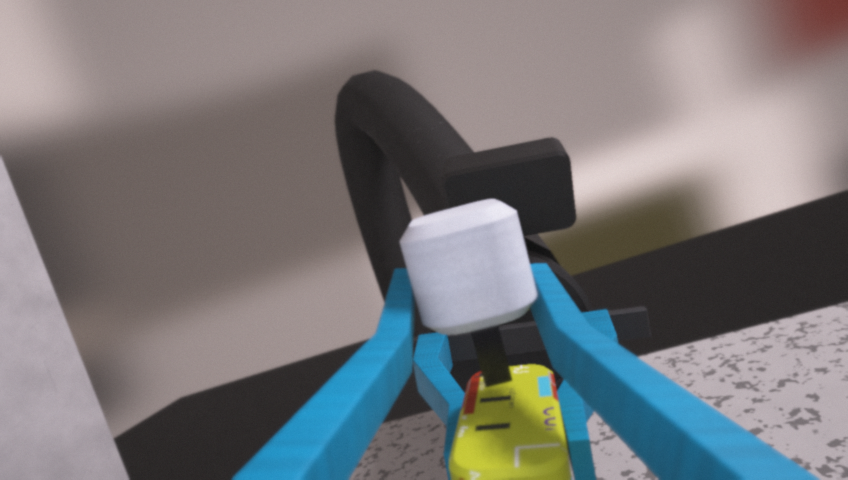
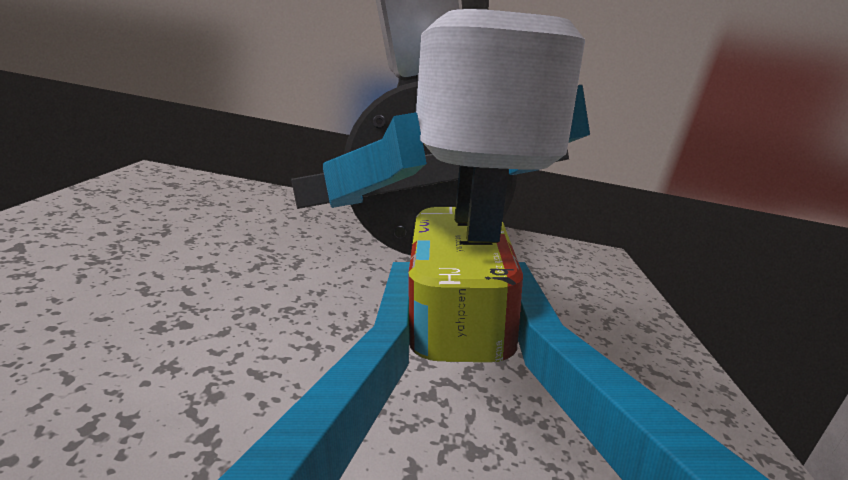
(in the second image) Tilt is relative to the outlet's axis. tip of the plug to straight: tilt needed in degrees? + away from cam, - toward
+2°
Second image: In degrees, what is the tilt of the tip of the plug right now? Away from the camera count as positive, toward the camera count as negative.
-2°
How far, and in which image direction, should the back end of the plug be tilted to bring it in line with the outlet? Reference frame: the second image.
4° to the left
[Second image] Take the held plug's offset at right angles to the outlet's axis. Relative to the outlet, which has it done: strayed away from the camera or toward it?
toward
